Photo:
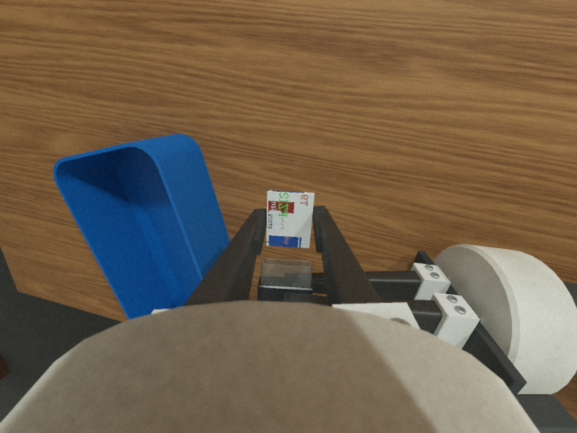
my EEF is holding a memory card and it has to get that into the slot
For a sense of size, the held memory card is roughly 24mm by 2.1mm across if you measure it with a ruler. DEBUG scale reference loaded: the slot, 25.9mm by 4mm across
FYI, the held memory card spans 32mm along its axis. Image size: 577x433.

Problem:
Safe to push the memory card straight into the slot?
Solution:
Not yet. Tilt the memory card's tail end 2° toward the viewer, pivoting on its leading end. Move the memory card 2 mm toward the viewer. Then guide it straight in.

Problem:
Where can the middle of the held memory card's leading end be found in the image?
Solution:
(287,246)

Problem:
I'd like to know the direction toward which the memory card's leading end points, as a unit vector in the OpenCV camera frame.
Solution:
[-0.05, 0.91, 0.41]

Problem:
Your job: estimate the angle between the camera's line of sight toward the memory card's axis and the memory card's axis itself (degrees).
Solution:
59

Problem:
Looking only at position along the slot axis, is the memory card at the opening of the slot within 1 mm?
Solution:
no

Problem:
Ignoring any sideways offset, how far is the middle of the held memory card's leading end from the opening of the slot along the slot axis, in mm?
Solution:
10 mm

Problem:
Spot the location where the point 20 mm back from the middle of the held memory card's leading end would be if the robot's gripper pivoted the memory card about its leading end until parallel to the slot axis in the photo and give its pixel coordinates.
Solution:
(289,214)

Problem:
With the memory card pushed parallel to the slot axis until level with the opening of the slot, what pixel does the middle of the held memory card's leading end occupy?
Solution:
(286,260)
